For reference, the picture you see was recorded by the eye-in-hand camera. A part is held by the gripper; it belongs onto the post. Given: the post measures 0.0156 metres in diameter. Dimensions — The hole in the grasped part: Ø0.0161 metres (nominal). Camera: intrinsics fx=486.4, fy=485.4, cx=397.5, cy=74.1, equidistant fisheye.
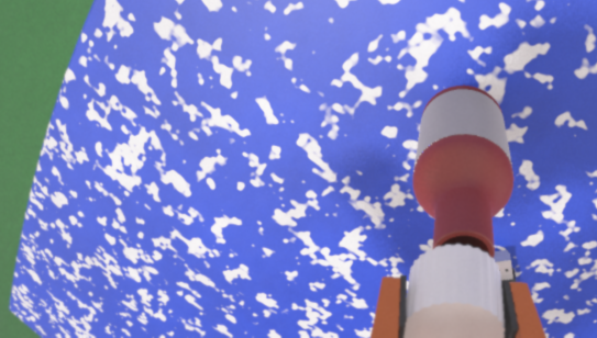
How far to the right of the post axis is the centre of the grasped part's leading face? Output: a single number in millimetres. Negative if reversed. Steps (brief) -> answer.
Leading end at (455, 277), post at (463, 254)
Gap along the axis ≈ 8.2 mm
Pushed straight on, it lands at (455, 254)
Its miss has a component of 7.9 px left
Scale that way ≈ 4.02 px/mm
Offset = 7.9 / 4.02 = 2.0 mm
Final answer: -2.0
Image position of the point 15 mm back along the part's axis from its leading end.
(453, 325)
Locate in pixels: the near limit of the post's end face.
(463, 231)
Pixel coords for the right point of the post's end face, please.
(494, 254)
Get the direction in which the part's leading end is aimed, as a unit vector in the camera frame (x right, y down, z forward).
[0.11, -0.37, 0.92]
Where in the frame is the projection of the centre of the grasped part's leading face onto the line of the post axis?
(463, 277)
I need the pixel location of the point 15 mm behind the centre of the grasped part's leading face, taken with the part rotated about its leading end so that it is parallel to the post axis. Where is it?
(453, 325)
